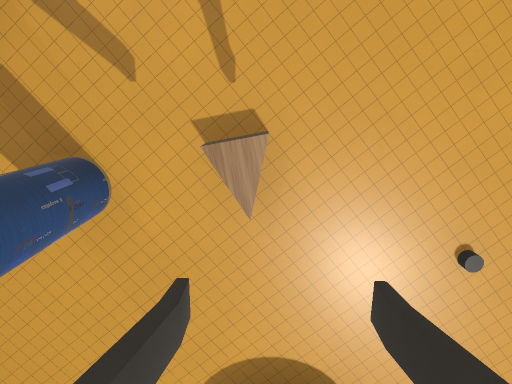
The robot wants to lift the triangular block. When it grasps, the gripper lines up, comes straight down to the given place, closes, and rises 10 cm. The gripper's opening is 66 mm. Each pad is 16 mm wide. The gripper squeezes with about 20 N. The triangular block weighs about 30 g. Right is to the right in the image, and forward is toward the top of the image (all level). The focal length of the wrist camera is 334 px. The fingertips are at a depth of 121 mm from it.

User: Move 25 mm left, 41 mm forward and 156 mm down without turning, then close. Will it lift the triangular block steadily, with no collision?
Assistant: Yes.

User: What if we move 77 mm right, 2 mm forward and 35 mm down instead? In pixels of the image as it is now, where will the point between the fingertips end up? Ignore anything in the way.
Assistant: (443, 255)

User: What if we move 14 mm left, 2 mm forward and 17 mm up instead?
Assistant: (238, 322)
